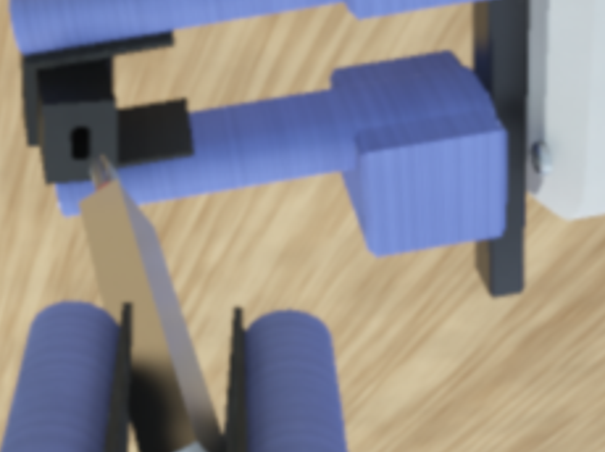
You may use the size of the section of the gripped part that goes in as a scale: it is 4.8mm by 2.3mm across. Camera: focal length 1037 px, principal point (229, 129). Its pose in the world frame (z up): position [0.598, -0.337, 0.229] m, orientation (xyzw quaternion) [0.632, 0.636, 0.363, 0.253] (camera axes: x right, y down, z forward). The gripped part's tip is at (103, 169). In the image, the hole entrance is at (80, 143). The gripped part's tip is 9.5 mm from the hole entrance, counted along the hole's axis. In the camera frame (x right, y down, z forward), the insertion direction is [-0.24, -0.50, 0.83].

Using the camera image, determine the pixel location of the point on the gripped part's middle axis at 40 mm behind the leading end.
(171, 405)
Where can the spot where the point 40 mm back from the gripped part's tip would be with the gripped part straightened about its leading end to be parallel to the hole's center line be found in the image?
(163, 400)
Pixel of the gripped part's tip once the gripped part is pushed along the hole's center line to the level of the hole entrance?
(94, 131)
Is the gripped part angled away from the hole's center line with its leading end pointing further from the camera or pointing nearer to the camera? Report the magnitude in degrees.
nearer, 1 degree
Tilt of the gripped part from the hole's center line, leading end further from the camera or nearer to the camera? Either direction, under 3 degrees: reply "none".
none
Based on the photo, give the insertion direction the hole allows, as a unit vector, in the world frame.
[0.36, -0.09, -0.93]
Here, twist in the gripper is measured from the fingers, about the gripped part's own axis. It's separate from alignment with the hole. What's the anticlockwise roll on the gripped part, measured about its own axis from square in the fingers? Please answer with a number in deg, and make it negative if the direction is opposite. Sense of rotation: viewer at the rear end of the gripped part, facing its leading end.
31
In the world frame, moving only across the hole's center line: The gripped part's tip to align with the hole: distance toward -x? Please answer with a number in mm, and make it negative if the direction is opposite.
-1
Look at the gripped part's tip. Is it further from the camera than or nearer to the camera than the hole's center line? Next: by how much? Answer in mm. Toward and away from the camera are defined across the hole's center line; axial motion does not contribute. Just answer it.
nearer, 1 mm
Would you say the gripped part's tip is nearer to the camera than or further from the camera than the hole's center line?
nearer
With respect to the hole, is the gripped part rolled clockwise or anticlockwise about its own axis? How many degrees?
anticlockwise, 31 degrees
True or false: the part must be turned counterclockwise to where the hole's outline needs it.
False
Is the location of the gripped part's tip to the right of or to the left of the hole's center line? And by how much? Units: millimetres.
right, 2 mm
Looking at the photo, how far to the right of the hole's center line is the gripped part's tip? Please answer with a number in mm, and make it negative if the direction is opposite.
2
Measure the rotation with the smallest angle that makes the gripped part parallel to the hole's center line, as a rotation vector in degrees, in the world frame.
[1, -1, 1]
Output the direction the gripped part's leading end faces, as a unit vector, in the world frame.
[0.34, -0.10, -0.94]
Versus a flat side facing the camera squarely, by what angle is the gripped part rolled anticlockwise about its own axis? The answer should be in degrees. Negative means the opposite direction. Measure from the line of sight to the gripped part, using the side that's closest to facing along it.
18
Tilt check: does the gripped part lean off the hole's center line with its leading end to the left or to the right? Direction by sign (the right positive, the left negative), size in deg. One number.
-1
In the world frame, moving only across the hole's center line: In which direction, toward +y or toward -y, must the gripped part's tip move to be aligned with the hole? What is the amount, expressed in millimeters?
-y, 2 mm
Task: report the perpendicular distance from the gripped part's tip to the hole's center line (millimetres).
2 mm
